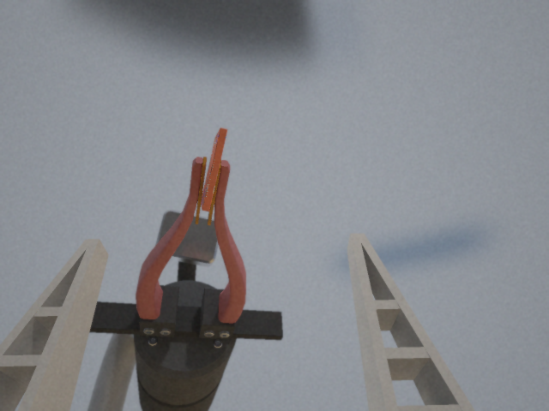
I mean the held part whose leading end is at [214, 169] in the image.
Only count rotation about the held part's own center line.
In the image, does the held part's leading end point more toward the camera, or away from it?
toward

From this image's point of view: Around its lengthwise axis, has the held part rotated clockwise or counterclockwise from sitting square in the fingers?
clockwise

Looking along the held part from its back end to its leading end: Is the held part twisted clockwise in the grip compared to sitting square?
no
